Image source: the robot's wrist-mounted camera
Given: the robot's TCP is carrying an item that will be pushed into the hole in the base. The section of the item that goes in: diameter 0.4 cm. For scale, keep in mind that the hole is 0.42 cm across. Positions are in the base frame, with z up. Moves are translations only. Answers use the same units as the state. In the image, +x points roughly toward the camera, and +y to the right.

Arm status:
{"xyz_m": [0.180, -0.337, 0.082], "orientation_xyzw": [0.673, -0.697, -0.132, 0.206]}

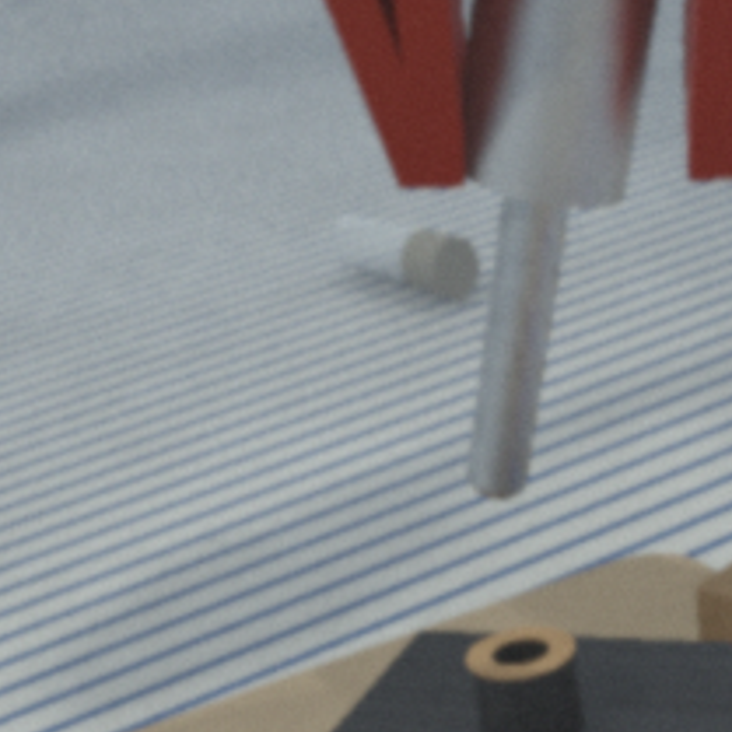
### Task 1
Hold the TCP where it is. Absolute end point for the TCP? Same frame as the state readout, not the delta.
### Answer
[0.180, -0.337, 0.082]
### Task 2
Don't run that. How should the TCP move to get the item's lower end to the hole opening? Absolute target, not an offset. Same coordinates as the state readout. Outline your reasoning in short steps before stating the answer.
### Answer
Now at [0.180, -0.337, 0.082]
Move by [0.000, 0.000, -0.011]
x: 0.180 + 0.000 = 0.180
y: -0.337 + 0.000 = -0.337
z: 0.082 - 0.011 = 0.071
Answer: [0.180, -0.337, 0.071]
